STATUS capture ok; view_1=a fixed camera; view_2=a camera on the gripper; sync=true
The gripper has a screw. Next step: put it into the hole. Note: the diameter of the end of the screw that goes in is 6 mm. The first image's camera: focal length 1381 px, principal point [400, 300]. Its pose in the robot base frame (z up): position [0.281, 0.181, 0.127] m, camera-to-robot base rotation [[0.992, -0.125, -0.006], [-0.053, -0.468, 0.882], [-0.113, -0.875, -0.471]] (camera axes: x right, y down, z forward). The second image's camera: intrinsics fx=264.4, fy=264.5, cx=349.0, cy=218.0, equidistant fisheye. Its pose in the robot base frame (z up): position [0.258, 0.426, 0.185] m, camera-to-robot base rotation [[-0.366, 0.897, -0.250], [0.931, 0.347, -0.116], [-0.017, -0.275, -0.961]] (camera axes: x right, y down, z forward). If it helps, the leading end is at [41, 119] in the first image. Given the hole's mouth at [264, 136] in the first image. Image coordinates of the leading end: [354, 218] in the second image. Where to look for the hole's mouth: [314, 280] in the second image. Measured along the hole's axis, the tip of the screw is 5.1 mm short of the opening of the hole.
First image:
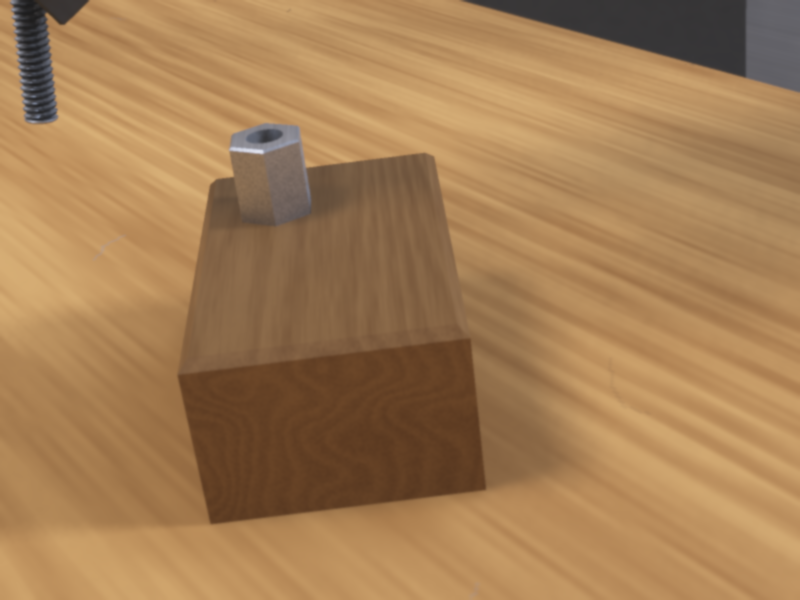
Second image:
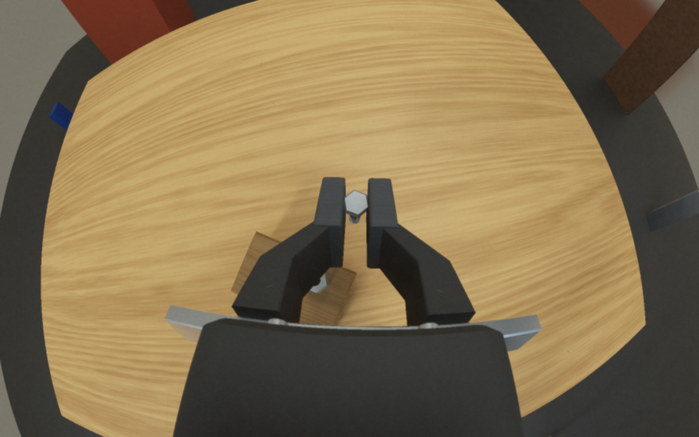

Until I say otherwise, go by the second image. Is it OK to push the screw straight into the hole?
No. Swing the screw's rear end 7° toward the top of the picture, pivoting on its leading end. Move the screw 21.6 mm left and 33.0 mm toward the bottom of the picture. Then slide it straight in.
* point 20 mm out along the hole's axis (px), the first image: [244, 22]
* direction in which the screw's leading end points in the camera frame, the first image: [0.00, 0.91, 0.42]
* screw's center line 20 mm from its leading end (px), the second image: [355, 212]
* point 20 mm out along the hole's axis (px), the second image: [308, 278]
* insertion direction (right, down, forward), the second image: [0.02, 0.27, 0.96]
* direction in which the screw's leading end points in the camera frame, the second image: [0.00, 0.15, 0.99]
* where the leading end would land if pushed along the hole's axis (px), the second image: [354, 221]
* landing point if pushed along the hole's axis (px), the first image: [48, 147]
